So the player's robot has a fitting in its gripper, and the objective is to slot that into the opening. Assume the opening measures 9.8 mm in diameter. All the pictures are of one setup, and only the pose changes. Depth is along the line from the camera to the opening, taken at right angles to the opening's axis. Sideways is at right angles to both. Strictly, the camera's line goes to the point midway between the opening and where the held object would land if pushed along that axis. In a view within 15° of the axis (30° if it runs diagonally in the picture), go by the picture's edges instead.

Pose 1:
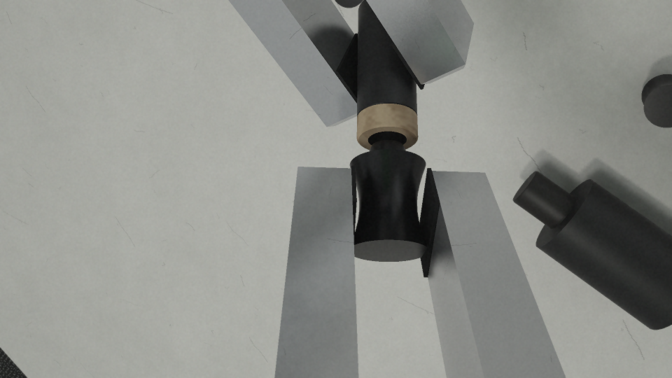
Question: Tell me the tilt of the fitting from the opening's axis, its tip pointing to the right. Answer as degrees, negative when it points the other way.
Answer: 0

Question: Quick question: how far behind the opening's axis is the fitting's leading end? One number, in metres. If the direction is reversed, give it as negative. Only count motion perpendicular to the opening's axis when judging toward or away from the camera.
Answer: 0.0000

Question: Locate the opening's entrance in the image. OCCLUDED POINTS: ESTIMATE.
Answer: (387, 140)

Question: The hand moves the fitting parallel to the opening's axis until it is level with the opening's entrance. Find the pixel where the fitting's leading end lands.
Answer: (387, 140)

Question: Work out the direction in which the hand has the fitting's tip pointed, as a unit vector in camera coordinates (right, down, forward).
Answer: [0.02, -0.93, 0.37]

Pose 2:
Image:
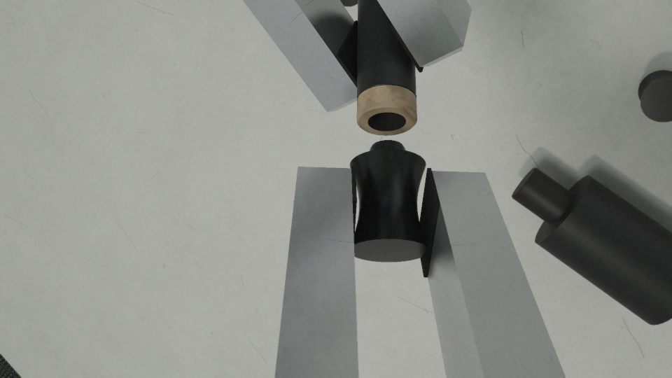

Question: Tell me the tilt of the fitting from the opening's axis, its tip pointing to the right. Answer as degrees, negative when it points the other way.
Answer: 0

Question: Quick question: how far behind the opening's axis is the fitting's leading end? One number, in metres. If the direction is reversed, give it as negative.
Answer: 0.0001

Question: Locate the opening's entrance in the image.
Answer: (386, 122)

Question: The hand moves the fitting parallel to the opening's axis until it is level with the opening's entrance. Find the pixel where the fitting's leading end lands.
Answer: (387, 122)

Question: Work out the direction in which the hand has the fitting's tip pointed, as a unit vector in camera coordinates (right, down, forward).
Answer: [0.02, -0.92, 0.39]

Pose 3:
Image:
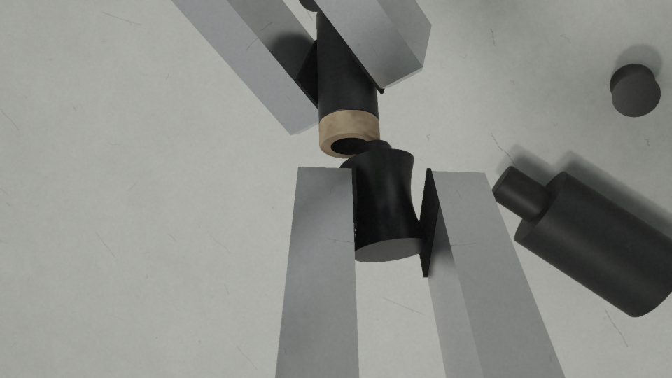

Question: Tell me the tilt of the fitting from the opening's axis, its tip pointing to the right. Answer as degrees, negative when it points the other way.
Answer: -6

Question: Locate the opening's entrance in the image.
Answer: (350, 146)

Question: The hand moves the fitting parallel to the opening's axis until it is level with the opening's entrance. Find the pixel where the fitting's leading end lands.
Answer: (373, 145)

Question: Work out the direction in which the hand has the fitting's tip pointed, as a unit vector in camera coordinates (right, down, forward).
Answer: [-0.13, -0.92, 0.37]

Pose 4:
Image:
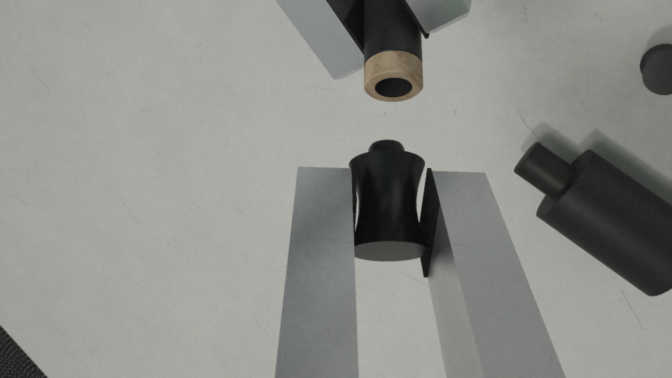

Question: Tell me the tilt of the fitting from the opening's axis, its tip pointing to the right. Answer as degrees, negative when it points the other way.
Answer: 0

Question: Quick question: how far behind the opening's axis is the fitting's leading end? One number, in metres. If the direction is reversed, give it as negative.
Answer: 0.0000

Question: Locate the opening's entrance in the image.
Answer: (393, 87)

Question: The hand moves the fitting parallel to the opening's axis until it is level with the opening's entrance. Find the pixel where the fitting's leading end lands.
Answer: (385, 88)

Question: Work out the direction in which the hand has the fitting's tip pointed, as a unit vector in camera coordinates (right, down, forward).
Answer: [0.01, -0.94, 0.35]

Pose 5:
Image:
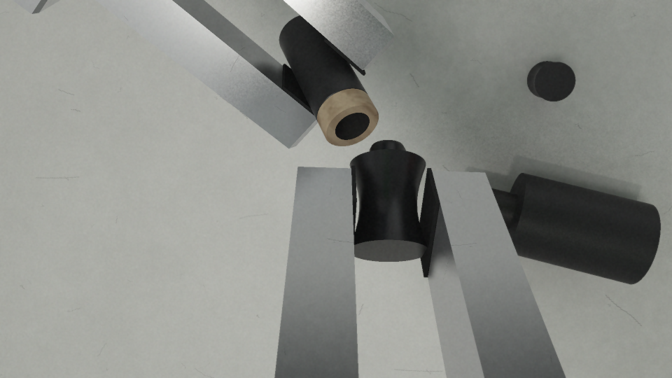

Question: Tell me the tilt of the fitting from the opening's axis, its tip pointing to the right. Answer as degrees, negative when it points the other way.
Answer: 26

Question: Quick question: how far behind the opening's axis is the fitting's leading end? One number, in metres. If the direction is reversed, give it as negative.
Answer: -0.0002

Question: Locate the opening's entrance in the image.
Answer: (352, 126)

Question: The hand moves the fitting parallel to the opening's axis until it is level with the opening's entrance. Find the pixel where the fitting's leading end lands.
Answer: (369, 116)

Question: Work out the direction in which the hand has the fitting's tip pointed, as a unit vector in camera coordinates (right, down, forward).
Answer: [0.02, -0.93, 0.37]
